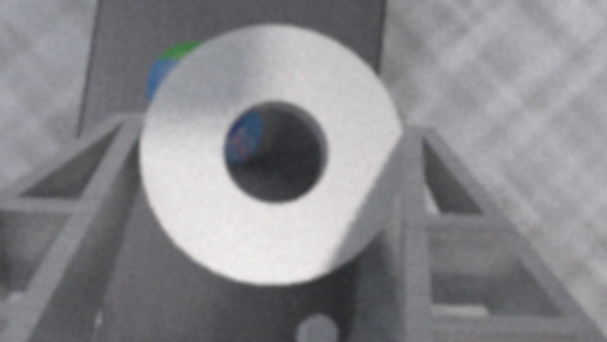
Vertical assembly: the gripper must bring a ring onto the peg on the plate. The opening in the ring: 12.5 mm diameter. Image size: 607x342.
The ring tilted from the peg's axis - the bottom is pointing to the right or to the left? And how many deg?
Left, 10.6°

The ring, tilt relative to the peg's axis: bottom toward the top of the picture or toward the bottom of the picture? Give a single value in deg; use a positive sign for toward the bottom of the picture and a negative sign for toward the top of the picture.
0.0

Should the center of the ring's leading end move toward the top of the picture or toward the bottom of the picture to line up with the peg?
Up

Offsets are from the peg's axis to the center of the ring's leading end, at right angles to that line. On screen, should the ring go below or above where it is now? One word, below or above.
above
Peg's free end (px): [191, 83]
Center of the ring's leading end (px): [271, 158]
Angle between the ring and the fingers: 40.5°
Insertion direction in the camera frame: [-0.11, 0.18, 0.98]
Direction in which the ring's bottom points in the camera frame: [-0.29, 0.17, 0.94]
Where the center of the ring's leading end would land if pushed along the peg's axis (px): [275, 164]
